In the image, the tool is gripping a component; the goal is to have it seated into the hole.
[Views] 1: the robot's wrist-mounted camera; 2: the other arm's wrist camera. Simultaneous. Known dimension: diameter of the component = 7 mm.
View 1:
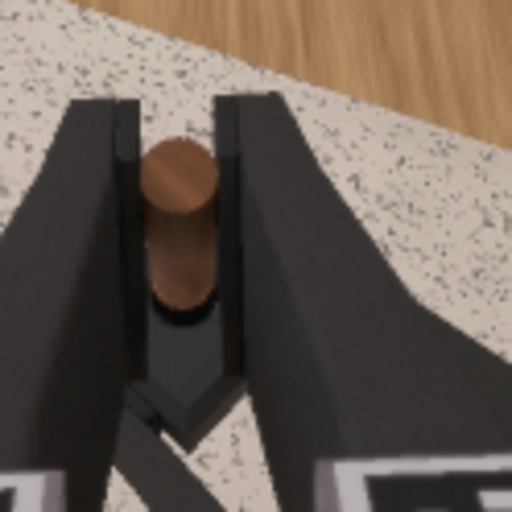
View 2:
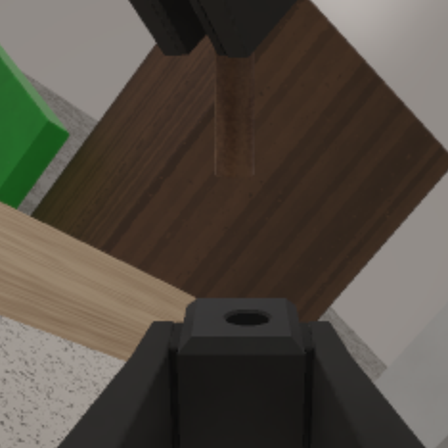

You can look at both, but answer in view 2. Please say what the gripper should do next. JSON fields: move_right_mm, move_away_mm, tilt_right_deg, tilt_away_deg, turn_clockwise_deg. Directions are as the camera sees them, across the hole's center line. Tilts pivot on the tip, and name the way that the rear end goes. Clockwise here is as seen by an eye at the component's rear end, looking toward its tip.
{"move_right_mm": 2.6, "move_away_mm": 2.5, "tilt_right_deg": -1, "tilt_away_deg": -1, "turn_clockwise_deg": 0}
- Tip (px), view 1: (182, 278)
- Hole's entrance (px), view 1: (184, 293)
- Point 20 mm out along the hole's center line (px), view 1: (183, 262)
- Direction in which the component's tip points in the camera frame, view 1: [0.00, 0.27, 0.96]
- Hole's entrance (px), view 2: (247, 317)
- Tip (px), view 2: (233, 175)
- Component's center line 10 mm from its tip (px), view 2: (234, 117)
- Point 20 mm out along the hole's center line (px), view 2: (248, 216)
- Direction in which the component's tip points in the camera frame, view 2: [-0.01, 0.94, 0.35]
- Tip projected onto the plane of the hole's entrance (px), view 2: (234, 321)
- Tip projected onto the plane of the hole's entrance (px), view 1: (183, 321)
